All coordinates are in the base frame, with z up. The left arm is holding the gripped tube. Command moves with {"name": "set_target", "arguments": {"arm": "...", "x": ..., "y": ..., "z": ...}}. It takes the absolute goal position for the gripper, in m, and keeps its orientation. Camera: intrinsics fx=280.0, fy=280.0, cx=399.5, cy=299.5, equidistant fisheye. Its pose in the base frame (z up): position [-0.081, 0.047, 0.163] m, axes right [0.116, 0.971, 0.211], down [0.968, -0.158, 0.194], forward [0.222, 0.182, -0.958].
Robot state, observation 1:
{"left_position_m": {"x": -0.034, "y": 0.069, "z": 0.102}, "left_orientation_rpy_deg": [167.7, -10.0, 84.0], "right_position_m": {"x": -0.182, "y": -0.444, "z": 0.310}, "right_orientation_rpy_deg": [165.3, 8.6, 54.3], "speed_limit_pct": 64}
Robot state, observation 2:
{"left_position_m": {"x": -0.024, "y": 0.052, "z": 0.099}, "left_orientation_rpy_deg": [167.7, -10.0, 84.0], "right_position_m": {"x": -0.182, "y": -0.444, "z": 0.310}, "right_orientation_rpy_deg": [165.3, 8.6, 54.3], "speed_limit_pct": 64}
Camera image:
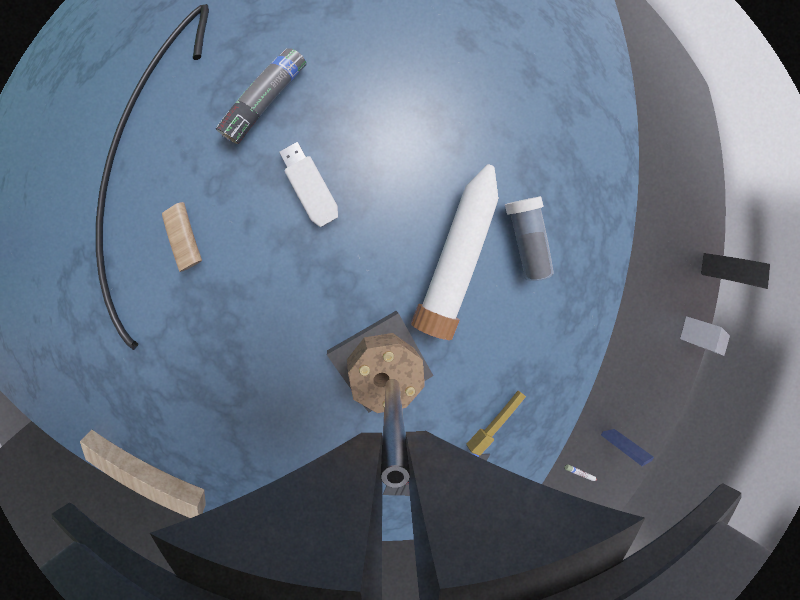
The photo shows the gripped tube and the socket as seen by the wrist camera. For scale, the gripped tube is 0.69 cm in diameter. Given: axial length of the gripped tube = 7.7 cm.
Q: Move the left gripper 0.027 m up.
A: {"name": "set_target", "arguments": {"arm": "left", "x": -0.024, "y": 0.052, "z": 0.126}}
